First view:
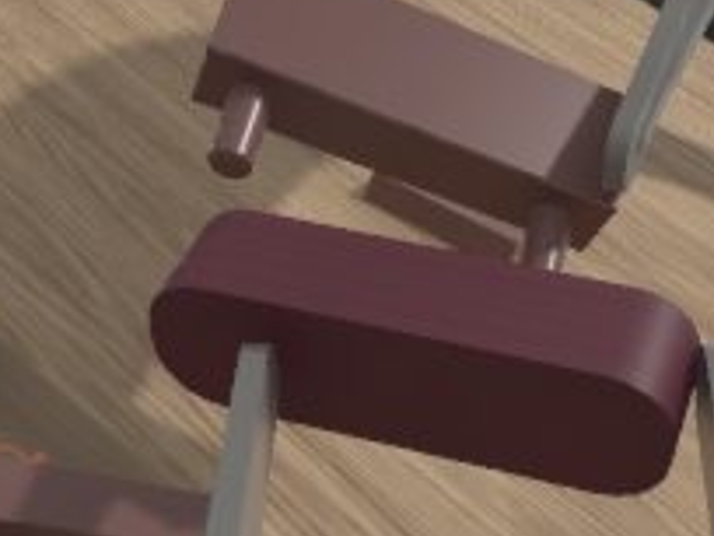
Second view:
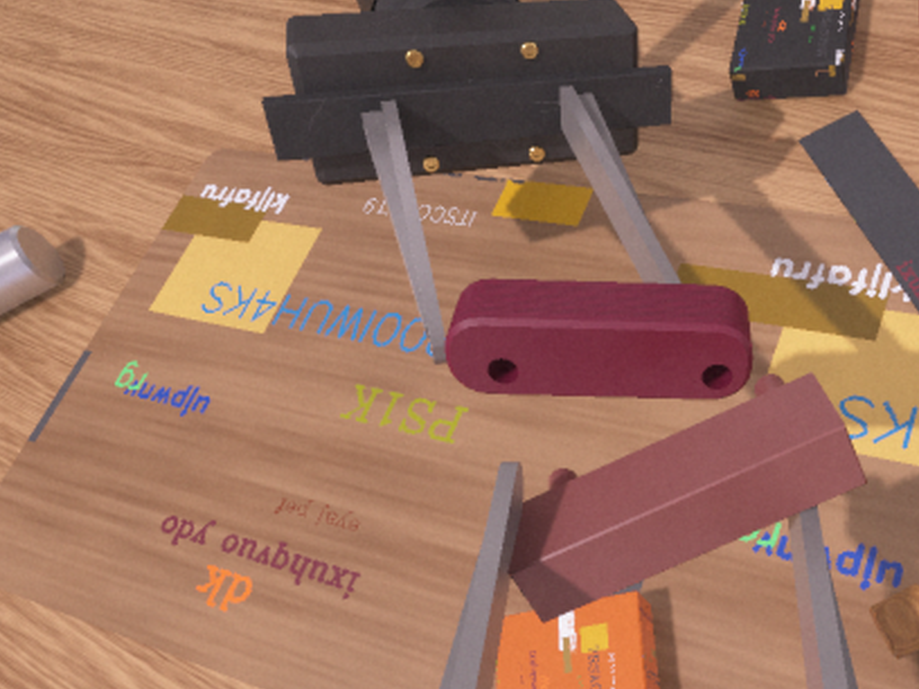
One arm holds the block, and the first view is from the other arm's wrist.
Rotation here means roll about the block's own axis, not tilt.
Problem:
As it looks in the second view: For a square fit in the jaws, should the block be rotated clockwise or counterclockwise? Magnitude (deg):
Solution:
clockwise, 25.6 degrees
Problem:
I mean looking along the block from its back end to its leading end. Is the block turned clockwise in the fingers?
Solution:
no
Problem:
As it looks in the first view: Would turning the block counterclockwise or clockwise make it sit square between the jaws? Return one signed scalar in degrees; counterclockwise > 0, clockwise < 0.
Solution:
25.6
